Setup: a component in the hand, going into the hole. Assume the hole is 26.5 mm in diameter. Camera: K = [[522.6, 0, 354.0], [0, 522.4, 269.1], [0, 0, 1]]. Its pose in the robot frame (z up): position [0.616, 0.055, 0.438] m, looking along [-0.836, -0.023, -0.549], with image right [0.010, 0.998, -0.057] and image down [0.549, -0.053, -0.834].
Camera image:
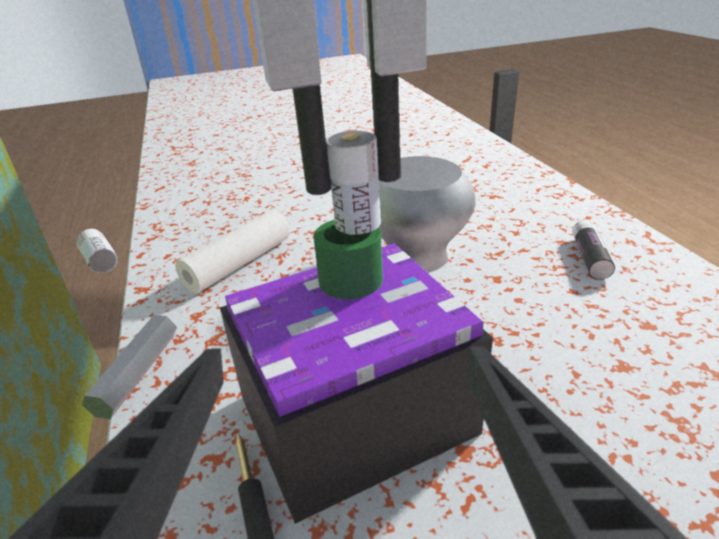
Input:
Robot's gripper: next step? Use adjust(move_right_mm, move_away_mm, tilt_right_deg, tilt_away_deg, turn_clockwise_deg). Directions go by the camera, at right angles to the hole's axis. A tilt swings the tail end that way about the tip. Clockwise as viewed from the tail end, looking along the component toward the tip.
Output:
adjust(-6.4, -4.6, 1, 0, 0)
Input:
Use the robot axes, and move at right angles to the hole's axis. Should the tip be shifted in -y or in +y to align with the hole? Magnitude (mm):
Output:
6.3 mm -y
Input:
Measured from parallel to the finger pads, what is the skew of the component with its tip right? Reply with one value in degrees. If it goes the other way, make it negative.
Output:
0
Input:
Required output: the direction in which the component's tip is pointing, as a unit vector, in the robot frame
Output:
[0.00, 0.02, -1.00]
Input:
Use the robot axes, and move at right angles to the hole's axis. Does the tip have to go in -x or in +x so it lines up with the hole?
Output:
+x
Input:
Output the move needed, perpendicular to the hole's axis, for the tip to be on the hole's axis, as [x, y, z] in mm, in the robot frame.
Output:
[4.7, -6.3, 0.0]
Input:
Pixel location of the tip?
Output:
(357, 223)
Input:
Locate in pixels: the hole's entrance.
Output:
(347, 232)
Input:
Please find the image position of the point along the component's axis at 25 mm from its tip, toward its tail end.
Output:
(354, 183)
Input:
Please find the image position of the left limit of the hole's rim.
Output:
(323, 234)
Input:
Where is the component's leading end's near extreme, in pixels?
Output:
(358, 234)
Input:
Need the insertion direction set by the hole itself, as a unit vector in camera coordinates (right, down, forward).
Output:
[0.06, 0.83, 0.55]
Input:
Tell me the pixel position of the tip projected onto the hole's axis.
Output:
(346, 228)
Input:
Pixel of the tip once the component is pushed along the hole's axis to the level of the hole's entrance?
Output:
(358, 228)
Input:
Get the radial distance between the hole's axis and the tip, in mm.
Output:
7.9
